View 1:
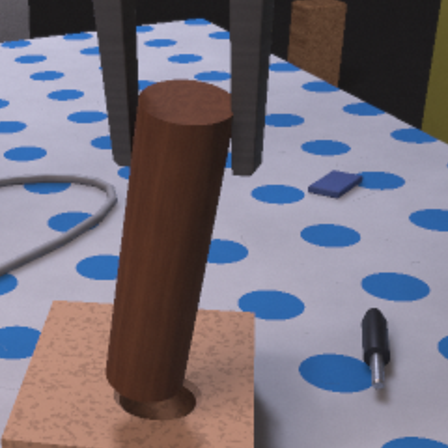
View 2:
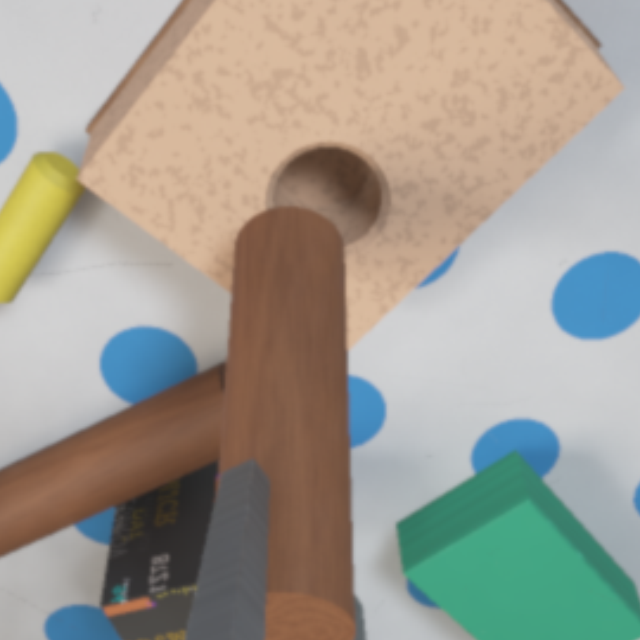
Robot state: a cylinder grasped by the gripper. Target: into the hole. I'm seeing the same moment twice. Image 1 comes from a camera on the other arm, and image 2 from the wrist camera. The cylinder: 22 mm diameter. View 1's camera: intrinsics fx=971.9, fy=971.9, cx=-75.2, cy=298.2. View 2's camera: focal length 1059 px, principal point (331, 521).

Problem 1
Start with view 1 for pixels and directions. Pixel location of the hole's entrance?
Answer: (157, 395)

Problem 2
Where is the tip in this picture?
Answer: (144, 375)

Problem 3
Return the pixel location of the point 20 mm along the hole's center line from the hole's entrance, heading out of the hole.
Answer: (158, 337)

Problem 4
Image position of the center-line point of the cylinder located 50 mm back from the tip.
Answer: (166, 232)

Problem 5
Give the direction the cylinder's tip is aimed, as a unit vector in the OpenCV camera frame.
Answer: [0.03, 0.77, 0.63]

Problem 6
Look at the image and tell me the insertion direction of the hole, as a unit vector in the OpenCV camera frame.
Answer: [0.09, 0.88, 0.47]

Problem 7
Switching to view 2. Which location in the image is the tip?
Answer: (289, 252)

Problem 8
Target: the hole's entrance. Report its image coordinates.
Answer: (327, 203)

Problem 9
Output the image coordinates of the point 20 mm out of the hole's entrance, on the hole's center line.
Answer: (332, 250)

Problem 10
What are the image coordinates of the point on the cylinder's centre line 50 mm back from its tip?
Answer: (285, 445)

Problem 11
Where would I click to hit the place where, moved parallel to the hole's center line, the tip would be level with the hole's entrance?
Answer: (288, 223)

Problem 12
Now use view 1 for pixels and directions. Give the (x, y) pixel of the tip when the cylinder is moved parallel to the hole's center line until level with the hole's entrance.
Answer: (143, 410)

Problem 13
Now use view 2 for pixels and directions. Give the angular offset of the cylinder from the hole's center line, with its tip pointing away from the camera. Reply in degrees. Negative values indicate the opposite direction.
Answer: -12

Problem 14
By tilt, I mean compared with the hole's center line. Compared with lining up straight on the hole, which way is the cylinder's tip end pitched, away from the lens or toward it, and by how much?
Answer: Toward the lens, 12°

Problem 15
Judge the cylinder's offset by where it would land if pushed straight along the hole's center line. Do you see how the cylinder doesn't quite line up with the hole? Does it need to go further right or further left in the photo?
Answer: It needs to go further right.

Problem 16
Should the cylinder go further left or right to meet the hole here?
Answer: right

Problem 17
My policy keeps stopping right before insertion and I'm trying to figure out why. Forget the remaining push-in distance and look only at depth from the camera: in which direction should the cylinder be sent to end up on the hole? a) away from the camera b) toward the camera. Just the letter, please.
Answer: b
